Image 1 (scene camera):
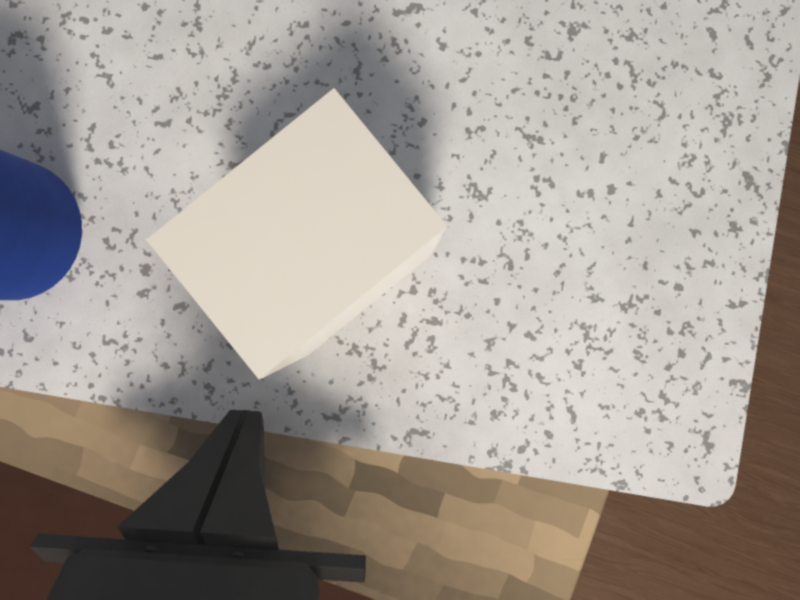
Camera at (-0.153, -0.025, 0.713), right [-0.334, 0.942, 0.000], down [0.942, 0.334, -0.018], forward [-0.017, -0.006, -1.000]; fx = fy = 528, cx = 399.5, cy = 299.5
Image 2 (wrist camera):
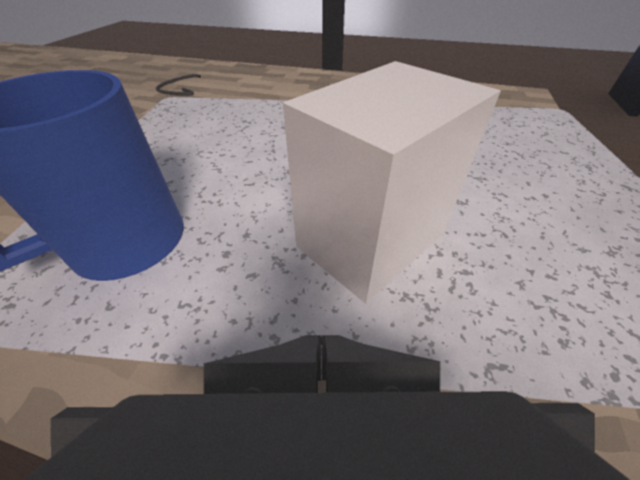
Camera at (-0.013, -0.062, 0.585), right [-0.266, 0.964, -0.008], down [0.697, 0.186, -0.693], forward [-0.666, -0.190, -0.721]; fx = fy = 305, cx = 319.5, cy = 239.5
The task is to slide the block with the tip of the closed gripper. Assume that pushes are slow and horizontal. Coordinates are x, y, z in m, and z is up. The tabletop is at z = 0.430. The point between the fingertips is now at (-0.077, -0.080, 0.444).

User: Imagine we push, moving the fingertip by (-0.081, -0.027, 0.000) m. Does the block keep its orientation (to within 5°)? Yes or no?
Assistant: No

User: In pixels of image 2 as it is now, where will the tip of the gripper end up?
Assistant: (314, 222)

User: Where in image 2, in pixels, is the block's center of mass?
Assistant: (380, 182)

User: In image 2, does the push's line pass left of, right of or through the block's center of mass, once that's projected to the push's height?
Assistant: Left of it

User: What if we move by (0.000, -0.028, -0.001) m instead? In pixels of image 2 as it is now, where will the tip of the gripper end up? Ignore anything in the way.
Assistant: (267, 330)
